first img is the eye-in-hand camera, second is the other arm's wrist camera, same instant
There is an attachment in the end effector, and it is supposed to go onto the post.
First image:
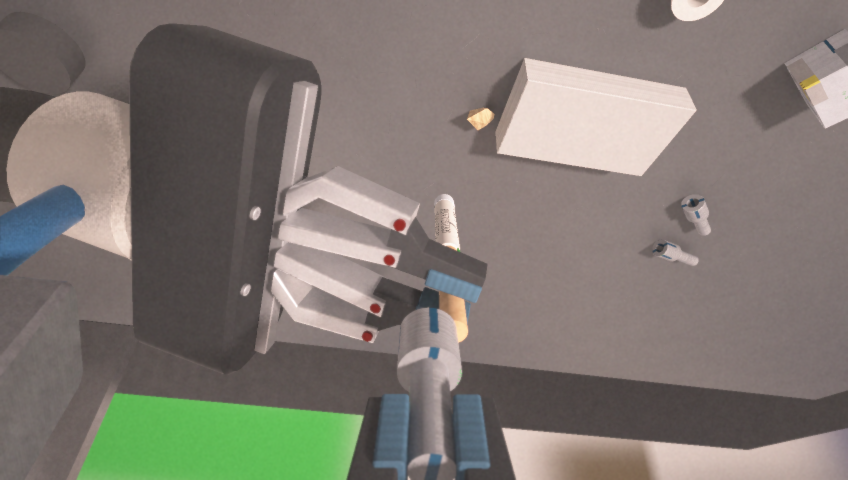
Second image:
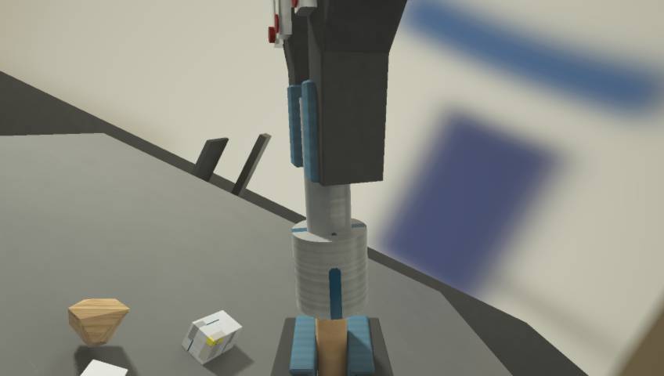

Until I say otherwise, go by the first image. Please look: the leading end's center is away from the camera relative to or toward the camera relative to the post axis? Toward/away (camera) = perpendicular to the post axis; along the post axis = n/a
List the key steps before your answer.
The first image: leading end at [428, 331], post at [454, 331]
The second image: leading end at [332, 299], post at [330, 289]
Let g be the gap along the axis, d the offset away from the first image's camera, and s the offset to the right in the first image
s ≈ -9.2 mm
In the first image it looks -0.8 mm out along the axis: 0.61 g + 0.8 d + 0.04 s = -0.8
In the second image it looks -2.7 mm out along the axis: 0.86 g + 0.15 d + 0.48 s = -2.7
Solving: g = 2.4 mm, d = -2.4 mm
So: toward
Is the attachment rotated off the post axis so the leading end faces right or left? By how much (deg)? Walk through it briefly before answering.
Leading end at [428, 331]
50 mm back along its center line: [431, 454]
If it were straight, that would be at [427, 455]
The difference has a component of 4.5 px right
At about 4.04 px/mm, that's 4.5 / 4.04 = 1.1 mm
Its rear end leans asin(1.1 / 50) = 1° that way, so its leading end points left
So: left, 1°
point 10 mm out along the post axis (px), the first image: [455, 350]
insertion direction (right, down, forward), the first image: [0.01, -0.43, 0.90]
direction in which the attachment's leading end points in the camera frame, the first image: [-0.01, -0.42, 0.91]
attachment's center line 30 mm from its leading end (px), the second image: [327, 195]
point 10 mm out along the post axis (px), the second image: [329, 259]
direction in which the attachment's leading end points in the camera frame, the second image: [0.04, 0.97, 0.22]
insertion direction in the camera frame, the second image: [0.02, 0.97, 0.24]
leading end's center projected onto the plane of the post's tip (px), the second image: [332, 307]
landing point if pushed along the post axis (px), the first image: [428, 327]
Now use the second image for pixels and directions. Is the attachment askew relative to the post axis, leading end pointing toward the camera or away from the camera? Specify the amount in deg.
toward, 1°
